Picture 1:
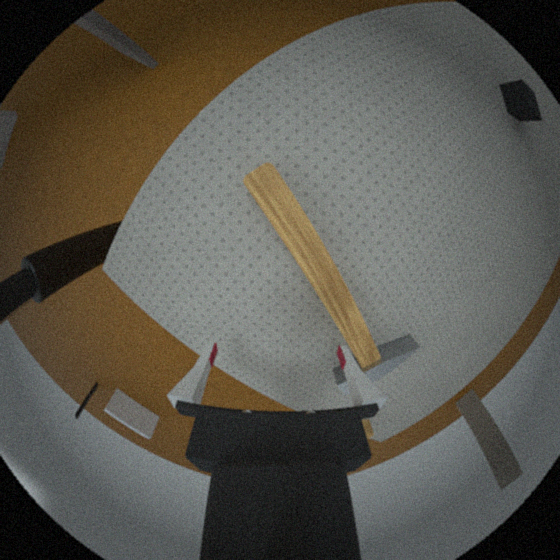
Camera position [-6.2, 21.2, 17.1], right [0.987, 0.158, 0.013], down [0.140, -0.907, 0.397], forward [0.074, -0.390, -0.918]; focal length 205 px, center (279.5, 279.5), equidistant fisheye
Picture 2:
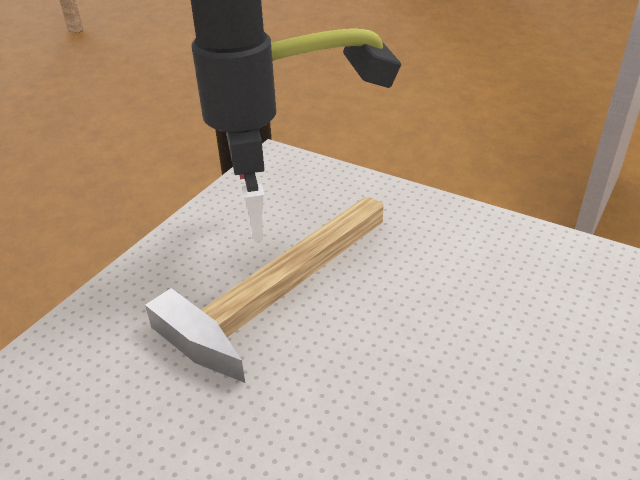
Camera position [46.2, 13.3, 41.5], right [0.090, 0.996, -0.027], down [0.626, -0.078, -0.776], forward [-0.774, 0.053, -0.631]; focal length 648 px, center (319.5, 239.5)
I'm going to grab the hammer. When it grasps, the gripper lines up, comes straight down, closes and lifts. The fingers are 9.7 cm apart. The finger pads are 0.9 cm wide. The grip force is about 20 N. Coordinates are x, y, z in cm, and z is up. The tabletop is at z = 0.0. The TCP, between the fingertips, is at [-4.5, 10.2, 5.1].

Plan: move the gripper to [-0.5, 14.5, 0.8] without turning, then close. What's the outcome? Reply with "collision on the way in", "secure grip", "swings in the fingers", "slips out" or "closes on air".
swings in the fingers
